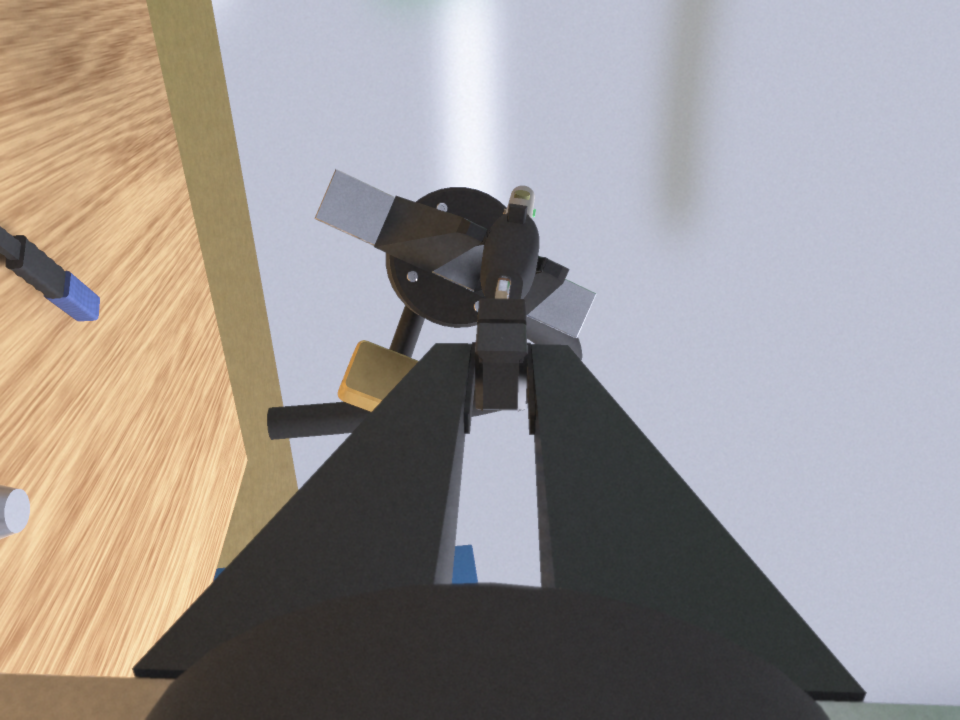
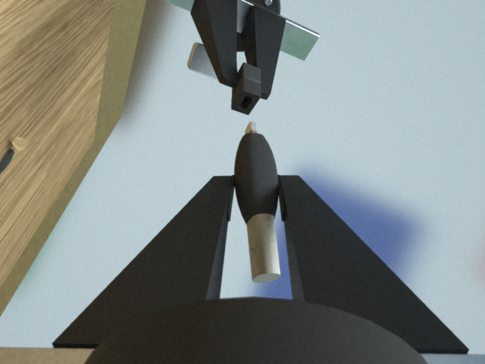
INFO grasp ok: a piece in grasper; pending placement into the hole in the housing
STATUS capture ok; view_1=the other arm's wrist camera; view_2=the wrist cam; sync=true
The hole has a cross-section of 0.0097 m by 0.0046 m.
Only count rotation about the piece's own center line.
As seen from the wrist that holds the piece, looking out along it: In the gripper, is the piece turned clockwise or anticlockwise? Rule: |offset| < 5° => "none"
clockwise
